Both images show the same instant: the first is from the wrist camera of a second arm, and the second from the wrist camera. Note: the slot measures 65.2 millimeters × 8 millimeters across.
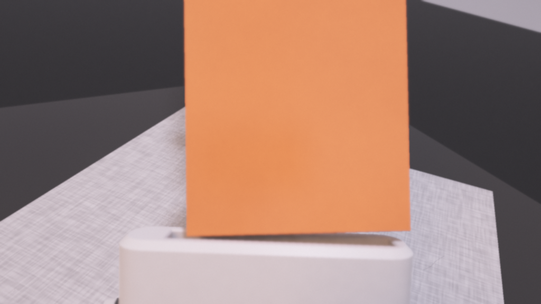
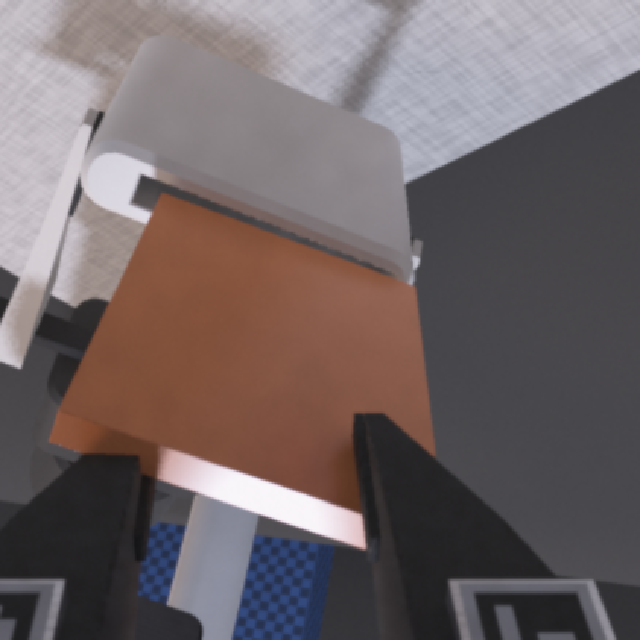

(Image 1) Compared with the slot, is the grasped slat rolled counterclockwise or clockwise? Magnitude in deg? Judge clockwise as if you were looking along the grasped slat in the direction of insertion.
3° counterclockwise
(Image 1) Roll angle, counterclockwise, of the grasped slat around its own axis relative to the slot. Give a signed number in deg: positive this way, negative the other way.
+3
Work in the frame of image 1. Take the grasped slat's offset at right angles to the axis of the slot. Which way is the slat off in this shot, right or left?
It's off to the right.
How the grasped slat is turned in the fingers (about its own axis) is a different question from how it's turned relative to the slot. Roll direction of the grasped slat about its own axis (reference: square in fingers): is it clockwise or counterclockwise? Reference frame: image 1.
Clockwise
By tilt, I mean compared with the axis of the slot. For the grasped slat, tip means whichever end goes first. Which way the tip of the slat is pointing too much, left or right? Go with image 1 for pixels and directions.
It points too much to the right.
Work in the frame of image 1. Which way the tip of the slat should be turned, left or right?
It should be turned to the left.
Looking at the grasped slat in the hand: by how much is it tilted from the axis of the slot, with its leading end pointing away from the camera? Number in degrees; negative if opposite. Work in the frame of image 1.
-5
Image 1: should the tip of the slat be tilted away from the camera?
yes
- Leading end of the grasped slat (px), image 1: [298, 231]
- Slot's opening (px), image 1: [280, 237]
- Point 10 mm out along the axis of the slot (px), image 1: [282, 203]
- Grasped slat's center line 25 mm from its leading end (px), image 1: [297, 145]
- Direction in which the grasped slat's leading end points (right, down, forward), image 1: [0.01, 1.00, -0.02]
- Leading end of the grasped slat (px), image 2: [285, 251]
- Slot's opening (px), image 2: [265, 239]
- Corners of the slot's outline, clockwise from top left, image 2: [141, 174], [396, 275], [382, 301], [130, 203]
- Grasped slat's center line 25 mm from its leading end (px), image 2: [278, 297]
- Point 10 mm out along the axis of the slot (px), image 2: [262, 261]
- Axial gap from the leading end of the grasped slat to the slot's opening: 2 mm
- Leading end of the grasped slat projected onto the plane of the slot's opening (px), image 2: [285, 247]
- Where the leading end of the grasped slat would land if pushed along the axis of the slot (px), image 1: [298, 238]
